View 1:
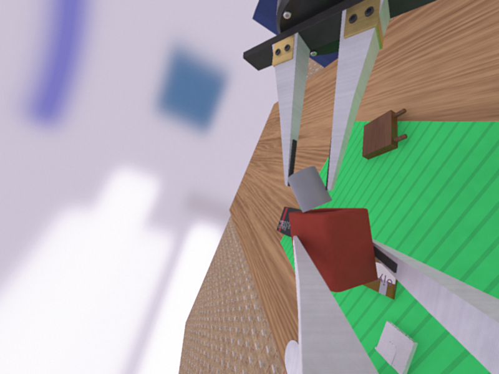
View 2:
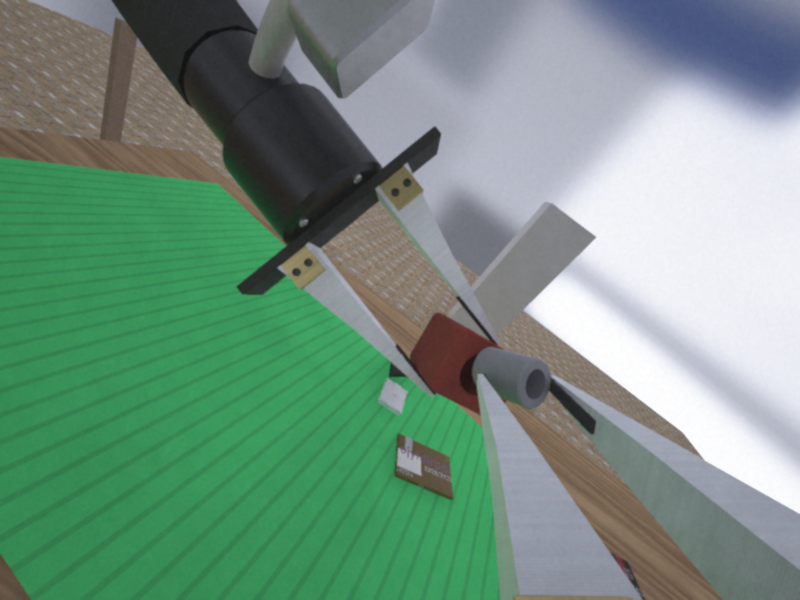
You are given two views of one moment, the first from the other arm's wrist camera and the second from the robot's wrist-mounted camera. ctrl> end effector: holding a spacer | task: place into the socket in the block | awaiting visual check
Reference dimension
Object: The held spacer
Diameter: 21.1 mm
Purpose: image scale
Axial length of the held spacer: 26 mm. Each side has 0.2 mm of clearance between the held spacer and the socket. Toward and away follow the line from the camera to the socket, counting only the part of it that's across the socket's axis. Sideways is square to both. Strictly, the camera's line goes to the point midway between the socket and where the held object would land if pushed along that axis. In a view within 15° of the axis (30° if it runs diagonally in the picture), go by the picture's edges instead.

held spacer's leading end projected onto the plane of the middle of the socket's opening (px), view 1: [317, 211]
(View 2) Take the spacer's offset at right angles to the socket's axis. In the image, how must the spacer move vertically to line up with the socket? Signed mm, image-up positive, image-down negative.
-5 mm
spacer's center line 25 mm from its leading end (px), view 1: [301, 173]
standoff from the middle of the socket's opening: 3 mm
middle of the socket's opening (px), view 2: [481, 376]
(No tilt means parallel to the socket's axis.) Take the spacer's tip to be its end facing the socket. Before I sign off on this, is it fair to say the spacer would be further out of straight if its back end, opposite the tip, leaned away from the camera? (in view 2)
Yes
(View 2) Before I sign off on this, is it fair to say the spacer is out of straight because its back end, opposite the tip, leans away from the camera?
Yes
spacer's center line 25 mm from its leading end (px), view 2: [534, 383]
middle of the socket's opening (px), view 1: [323, 210]
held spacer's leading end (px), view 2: [488, 368]
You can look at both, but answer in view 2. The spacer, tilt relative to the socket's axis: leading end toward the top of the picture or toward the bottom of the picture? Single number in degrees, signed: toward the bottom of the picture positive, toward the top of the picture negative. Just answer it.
14.6
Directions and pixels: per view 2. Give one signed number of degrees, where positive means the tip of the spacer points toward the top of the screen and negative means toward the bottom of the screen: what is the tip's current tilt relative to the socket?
-14.6
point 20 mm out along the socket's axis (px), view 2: [502, 394]
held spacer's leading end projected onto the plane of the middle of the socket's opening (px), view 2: [485, 366]
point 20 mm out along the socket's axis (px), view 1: [319, 181]
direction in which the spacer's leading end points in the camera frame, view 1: [0.38, 0.90, -0.20]
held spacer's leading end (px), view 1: [317, 206]
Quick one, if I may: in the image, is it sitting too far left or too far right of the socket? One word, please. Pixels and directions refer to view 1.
left
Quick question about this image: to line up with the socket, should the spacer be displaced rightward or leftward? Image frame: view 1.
It should be displaced rightward.
